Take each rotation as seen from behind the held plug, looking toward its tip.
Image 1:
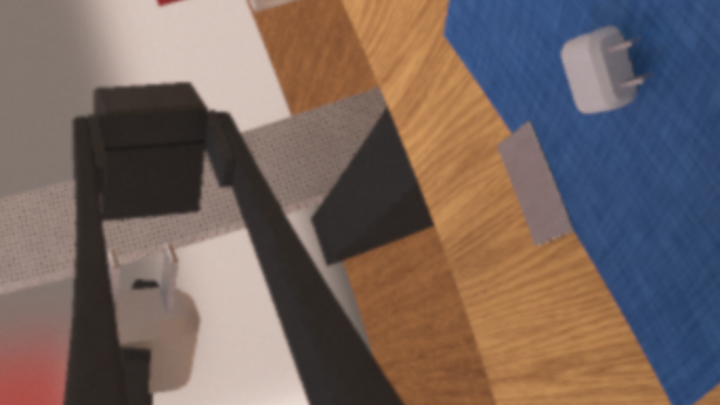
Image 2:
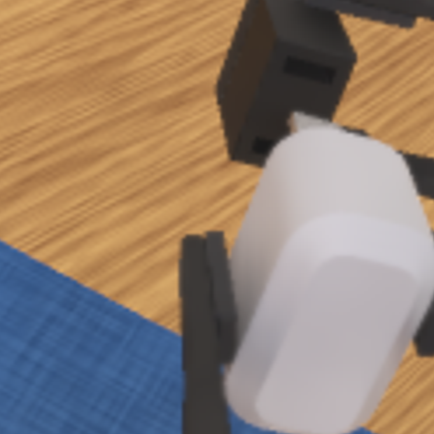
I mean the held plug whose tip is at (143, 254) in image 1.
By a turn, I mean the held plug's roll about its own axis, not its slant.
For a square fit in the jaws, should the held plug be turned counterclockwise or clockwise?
Counterclockwise
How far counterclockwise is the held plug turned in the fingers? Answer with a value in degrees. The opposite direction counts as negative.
-16.8
